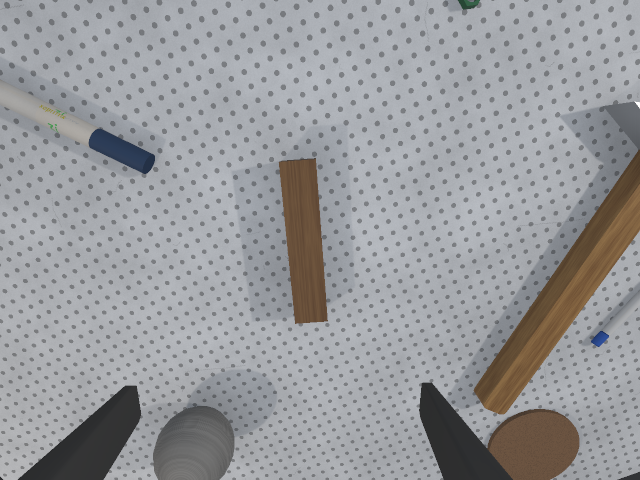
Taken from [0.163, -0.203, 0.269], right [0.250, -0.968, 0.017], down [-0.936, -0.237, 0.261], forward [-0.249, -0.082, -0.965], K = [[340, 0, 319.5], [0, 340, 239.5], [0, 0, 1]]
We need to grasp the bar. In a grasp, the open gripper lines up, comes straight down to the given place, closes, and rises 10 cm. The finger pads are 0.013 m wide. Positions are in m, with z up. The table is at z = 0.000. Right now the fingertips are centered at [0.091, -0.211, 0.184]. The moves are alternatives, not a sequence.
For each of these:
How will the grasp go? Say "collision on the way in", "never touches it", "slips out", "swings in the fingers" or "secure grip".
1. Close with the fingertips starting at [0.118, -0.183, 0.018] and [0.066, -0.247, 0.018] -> slips out
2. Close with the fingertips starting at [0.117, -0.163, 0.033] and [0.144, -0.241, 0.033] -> never touches it
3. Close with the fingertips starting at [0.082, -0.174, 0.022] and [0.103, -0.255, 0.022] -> secure grip
